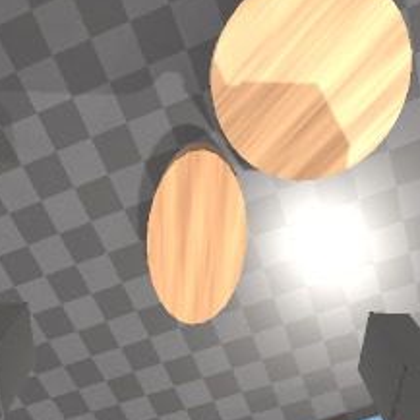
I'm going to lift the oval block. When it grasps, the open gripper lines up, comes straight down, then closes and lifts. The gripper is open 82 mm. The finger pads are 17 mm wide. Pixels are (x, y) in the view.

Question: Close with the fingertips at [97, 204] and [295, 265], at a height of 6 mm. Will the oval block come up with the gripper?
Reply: Yes.
